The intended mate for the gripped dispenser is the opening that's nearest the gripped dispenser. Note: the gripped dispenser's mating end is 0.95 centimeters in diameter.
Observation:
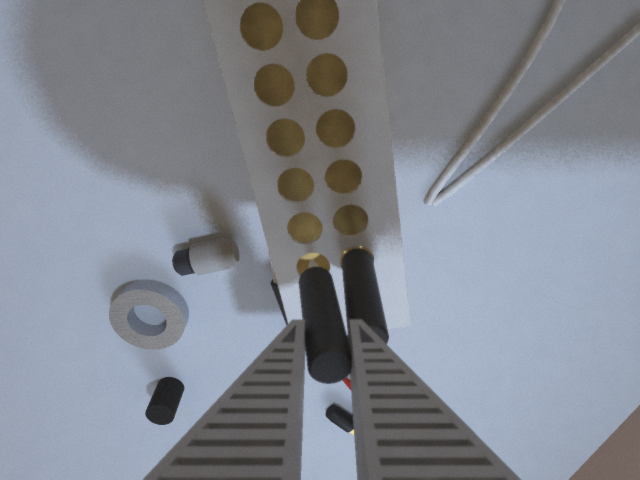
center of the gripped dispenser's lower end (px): (312, 260)
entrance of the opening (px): (313, 267)
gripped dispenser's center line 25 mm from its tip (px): (316, 287)
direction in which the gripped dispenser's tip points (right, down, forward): [-0.09, -0.40, 0.91]
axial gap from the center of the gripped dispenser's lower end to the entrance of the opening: 0.3 mm
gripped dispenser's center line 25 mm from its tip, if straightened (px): (311, 291)
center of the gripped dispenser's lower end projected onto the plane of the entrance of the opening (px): (312, 260)
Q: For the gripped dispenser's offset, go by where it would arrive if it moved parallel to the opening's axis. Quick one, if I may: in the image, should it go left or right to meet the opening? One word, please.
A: right
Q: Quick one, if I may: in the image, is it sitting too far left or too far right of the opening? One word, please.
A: left
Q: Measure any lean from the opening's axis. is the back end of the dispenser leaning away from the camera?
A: no
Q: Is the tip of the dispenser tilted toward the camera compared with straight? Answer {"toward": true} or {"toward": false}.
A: {"toward": false}
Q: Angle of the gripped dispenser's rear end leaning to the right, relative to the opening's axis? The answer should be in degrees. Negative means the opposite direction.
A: 5
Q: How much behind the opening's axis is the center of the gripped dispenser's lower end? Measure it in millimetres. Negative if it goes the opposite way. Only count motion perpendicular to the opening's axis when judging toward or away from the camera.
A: -3.9
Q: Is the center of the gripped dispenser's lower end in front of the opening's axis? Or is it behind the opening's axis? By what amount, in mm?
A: 3.9 mm in front
